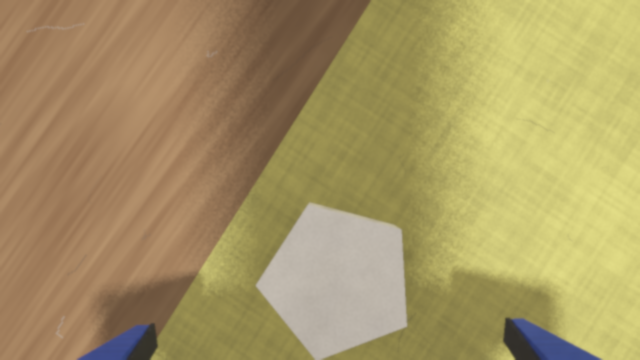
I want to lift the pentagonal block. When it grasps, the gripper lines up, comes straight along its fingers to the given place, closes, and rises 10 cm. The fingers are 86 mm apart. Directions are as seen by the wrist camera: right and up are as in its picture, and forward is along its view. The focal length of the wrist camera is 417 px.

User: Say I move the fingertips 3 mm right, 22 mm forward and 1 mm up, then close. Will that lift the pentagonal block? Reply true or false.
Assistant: false
